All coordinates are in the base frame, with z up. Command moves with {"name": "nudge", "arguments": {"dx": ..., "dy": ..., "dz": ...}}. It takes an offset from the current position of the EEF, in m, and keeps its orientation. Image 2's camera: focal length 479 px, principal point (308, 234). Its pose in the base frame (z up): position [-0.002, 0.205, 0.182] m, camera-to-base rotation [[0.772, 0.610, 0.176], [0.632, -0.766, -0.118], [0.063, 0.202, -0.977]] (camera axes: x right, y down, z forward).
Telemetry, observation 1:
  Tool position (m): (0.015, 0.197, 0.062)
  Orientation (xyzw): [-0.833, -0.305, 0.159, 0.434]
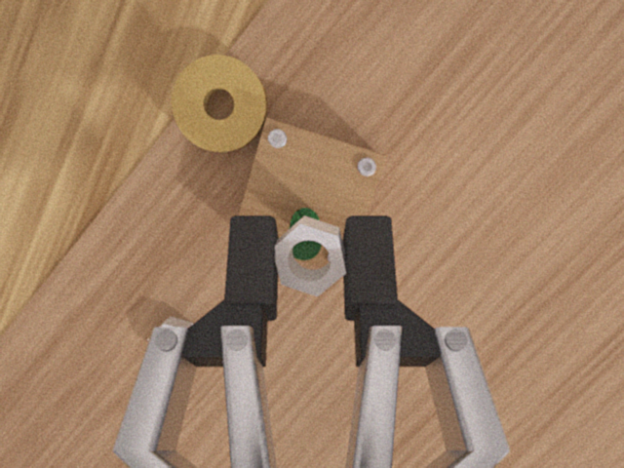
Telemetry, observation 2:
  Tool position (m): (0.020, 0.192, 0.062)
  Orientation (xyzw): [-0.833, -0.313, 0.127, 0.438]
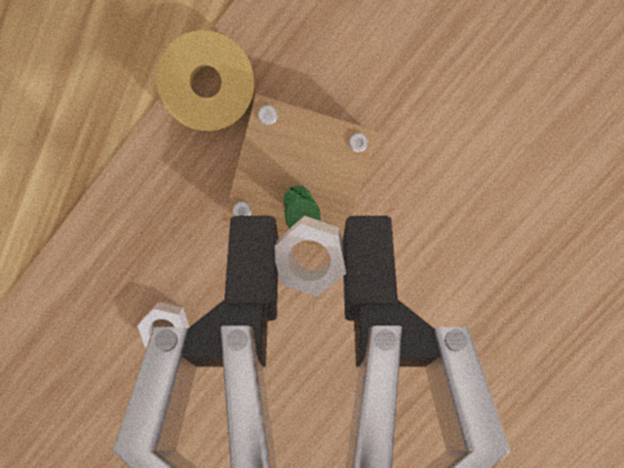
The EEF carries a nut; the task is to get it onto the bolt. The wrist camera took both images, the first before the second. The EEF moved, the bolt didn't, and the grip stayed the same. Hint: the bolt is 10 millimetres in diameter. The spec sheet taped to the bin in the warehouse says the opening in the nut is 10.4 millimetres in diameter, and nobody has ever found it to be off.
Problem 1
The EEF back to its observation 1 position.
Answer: {"name": "nudge", "arguments": {"dx": -0.005, "dy": 0.005, "dz": 0.000}}
